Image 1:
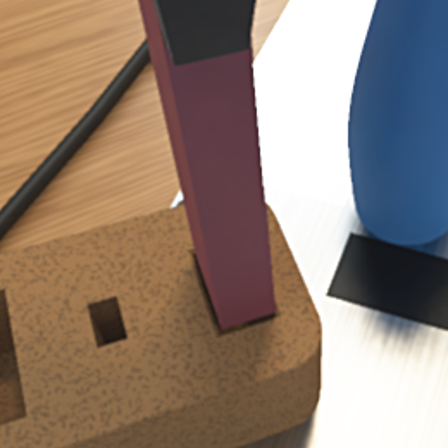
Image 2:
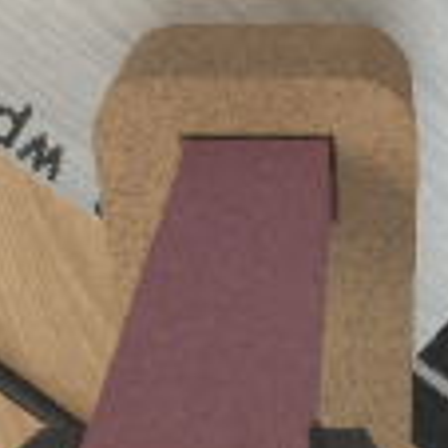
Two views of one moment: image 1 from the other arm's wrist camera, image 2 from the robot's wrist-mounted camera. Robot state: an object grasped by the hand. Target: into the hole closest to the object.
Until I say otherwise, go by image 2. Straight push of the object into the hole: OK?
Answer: Yes. It's lined up and straight, so guide it straight in.
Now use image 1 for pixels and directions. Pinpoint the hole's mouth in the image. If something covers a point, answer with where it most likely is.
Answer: x=233, y=282
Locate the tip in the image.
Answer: x=234, y=280
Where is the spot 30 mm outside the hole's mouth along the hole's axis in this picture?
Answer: x=222, y=213
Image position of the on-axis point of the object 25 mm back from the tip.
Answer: x=224, y=223
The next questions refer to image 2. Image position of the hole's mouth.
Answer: x=260, y=179
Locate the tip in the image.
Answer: x=260, y=179
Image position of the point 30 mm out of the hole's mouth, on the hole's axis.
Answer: x=247, y=246
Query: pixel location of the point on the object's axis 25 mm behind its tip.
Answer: x=249, y=235
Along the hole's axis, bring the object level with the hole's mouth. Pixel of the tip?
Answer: x=260, y=177
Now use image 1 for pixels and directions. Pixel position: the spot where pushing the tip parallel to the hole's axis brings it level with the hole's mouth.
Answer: x=234, y=282
